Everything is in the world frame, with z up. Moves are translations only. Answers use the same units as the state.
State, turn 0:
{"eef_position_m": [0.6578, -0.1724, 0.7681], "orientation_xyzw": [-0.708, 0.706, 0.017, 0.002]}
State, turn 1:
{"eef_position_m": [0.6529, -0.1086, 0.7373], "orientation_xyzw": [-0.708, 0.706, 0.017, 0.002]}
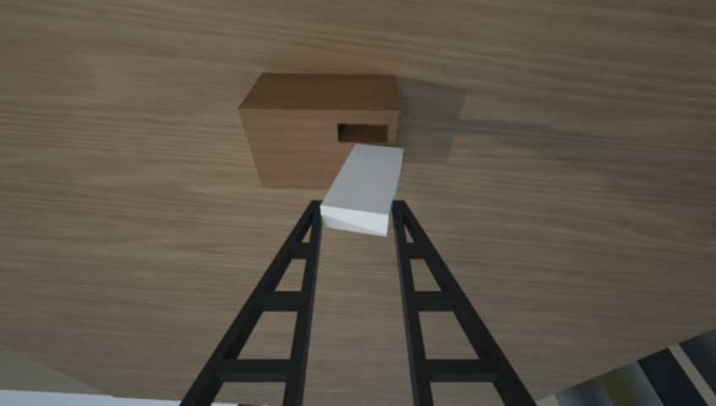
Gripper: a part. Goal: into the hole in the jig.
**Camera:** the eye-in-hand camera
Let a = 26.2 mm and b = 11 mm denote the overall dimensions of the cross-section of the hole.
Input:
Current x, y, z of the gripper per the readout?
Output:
[0.6529, -0.1086, 0.7373]

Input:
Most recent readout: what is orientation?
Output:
[-0.708, 0.706, 0.017, 0.002]

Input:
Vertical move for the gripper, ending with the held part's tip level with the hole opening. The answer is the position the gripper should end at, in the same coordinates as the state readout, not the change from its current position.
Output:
[0.6529, -0.1086, 0.7339]

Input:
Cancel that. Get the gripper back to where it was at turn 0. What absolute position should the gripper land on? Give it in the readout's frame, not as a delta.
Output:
[0.6578, -0.1724, 0.7681]
